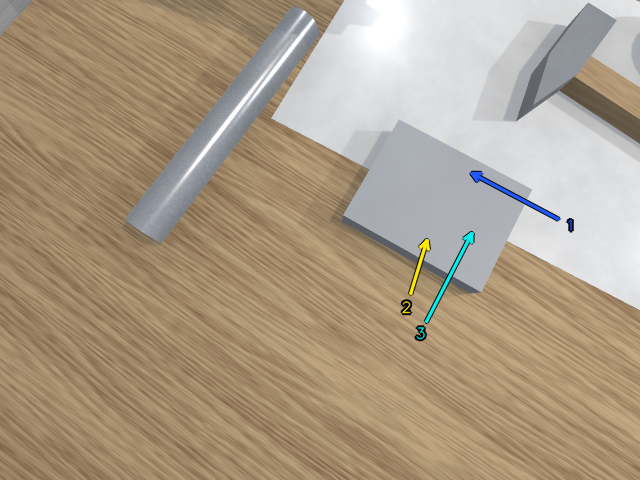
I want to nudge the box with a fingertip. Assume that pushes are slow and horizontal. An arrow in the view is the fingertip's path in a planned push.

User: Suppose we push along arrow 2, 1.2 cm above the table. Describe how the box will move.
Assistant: It slides along with almost no turn.

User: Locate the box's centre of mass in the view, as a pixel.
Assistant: [434, 205]
